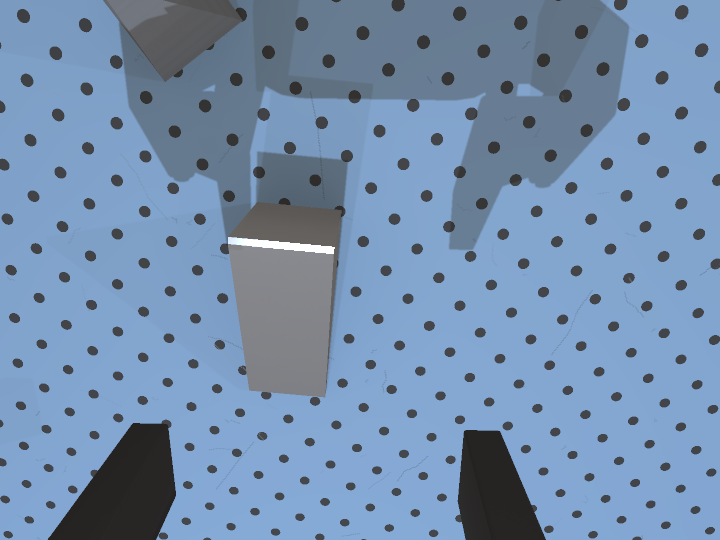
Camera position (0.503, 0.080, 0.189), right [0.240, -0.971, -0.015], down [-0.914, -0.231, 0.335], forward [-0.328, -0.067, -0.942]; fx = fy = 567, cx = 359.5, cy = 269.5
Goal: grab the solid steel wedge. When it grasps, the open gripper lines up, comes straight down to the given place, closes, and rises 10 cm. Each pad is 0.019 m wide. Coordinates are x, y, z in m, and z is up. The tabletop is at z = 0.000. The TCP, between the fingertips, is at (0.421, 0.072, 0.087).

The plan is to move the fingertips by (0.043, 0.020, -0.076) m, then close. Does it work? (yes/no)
no

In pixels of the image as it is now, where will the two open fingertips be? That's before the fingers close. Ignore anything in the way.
(205, 182) and (404, 185)

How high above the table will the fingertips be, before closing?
0.012 m
